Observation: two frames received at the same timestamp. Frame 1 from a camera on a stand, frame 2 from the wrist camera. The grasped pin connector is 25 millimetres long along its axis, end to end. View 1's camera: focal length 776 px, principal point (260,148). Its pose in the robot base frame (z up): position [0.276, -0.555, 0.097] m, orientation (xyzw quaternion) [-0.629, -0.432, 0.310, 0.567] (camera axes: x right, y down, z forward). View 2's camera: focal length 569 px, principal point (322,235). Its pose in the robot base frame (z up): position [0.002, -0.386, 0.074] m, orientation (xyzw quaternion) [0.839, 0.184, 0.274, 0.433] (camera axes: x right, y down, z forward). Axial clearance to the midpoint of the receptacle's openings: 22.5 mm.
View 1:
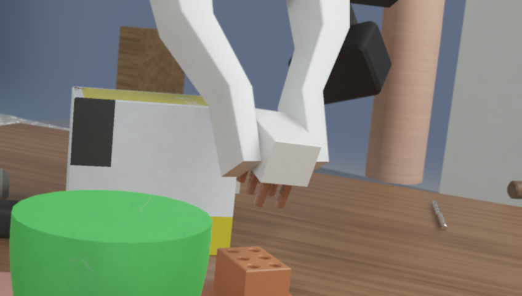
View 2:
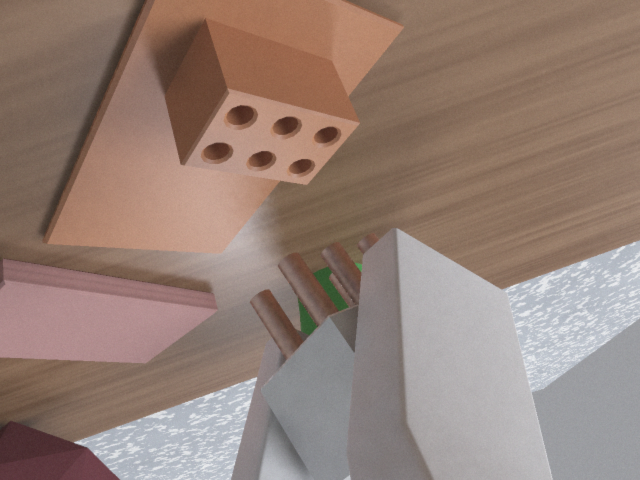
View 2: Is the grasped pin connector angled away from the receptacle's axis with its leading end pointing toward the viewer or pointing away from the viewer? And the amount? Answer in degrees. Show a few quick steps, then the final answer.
If it were straight, the grasped pin connector would be seen about 64° from end-on
It's seen about 72° from end-on
Its tail end leans 72 - 64 = 8° away from the viewer, so its leading end points toward the viewer
=> 8° toward

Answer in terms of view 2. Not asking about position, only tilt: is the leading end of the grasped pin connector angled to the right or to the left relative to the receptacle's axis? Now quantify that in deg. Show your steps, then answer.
Leading end at (315,267)
10 mm back along its center line: (356,325)
If it were straight, that would be at (337,331)
The difference has a component of 19.8 px to the right
At about 7.55 px/mm, that's 19.8 / 7.55 = 2.6 mm
Its tail end leans asin(2.6 / 10) = 15° that way, so its leading end points to the left
=> 15° left
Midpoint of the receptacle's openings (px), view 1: (253,257)
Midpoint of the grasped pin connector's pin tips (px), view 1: (259,193)
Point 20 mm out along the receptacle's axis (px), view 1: (259,200)
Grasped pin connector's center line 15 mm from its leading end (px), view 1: (273,153)
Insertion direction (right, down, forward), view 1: [-0.10, 0.98, 0.16]
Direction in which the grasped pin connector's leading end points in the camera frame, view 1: [-0.30, 0.89, 0.36]
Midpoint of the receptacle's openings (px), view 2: (273,145)
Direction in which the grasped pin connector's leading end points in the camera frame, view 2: [-0.55, -0.76, 0.34]
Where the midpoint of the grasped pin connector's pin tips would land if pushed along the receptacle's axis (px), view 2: (273,146)
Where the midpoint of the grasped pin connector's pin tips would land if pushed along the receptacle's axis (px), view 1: (253,257)

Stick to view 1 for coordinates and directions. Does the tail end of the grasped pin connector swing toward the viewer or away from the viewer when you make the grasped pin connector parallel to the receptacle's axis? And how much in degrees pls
12° away

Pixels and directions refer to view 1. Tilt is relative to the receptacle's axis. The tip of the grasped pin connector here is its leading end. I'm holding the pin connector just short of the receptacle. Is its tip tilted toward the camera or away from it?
Away from the camera.

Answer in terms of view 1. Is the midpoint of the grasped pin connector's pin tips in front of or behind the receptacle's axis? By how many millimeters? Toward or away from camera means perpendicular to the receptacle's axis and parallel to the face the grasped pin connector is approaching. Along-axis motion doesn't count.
0.2 mm in front
